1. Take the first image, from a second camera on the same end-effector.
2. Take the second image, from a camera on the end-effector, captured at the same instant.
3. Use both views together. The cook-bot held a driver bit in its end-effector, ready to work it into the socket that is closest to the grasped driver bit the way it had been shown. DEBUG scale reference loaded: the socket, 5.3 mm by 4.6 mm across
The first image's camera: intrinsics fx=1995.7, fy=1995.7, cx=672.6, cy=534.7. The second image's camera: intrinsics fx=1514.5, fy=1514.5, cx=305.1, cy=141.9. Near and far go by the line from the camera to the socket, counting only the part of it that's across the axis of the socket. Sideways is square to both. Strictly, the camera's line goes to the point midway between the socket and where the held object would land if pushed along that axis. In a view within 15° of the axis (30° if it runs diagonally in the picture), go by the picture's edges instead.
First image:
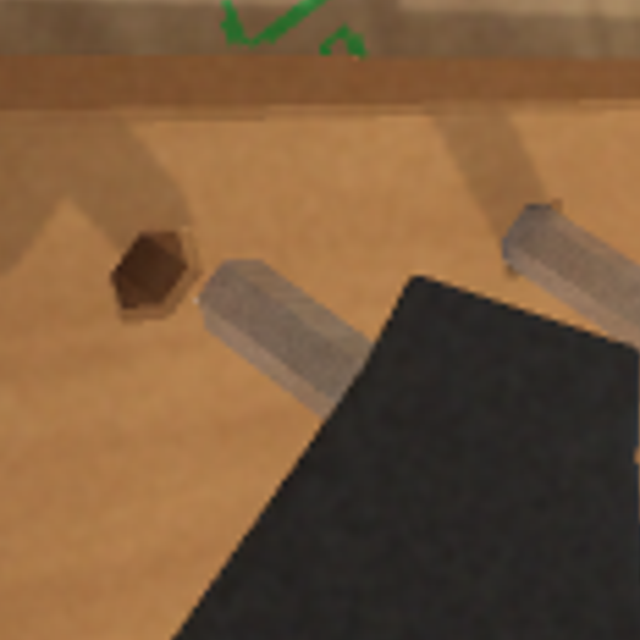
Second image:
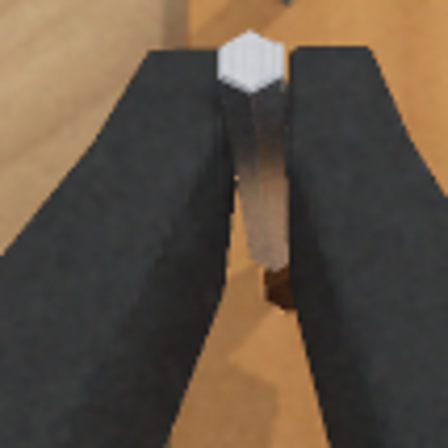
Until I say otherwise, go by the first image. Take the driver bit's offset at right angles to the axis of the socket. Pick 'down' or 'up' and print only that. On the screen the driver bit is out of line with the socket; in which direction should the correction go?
down
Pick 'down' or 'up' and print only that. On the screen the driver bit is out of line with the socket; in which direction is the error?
up
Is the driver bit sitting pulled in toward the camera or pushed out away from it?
Pushed out away from the camera, 0.8 mm.
